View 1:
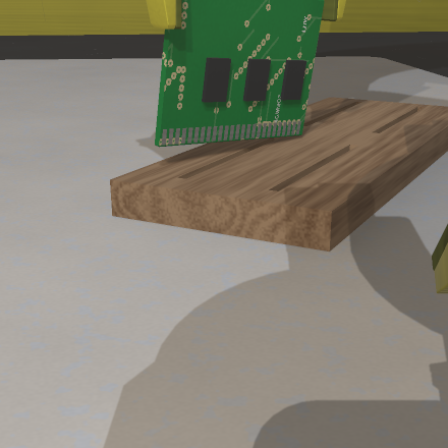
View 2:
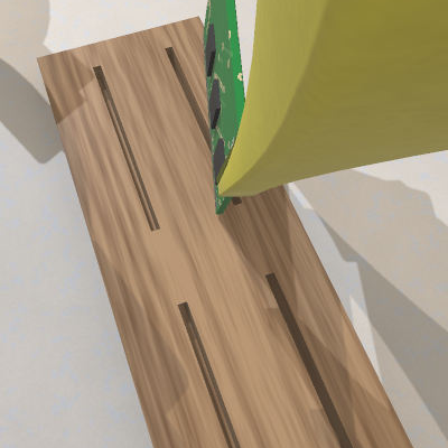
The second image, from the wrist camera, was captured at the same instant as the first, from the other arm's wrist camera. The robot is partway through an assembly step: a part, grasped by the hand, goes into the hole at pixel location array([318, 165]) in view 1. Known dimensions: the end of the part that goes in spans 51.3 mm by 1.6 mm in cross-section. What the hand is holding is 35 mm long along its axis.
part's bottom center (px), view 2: [211, 120]
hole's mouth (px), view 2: [123, 141]

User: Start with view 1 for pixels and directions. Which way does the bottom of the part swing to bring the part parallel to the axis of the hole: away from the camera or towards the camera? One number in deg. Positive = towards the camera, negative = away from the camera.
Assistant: 0
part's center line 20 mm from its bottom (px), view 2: [222, 77]
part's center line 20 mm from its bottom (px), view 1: [245, 57]
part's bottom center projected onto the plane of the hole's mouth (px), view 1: [234, 152]
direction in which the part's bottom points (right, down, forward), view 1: [-0.14, 0.90, 0.41]
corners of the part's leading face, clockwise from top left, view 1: [156, 145], [296, 134], [300, 135], [161, 147]

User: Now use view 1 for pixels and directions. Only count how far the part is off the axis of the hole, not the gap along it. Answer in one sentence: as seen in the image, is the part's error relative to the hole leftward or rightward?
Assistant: Its error is leftward.

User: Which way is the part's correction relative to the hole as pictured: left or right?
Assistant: Right

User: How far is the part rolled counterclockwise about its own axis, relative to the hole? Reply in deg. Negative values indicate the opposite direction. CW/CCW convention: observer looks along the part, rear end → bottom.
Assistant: -17

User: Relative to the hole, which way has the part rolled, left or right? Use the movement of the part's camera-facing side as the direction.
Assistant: left
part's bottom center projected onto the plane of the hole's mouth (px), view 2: [209, 126]

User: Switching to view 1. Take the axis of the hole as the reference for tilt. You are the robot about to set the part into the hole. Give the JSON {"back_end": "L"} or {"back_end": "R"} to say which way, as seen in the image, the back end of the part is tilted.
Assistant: {"back_end": "R"}

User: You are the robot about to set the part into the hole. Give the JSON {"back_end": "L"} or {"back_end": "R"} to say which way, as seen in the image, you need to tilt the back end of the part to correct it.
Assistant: {"back_end": "L"}

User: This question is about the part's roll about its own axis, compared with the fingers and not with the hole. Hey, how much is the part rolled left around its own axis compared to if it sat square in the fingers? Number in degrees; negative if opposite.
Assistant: 0

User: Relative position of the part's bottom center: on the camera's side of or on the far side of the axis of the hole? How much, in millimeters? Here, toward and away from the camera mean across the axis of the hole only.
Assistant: 12 mm to the far side
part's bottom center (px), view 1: [234, 140]

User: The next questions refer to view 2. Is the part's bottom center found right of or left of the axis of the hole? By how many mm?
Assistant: 22 mm right

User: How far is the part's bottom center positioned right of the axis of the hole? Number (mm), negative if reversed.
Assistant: 22
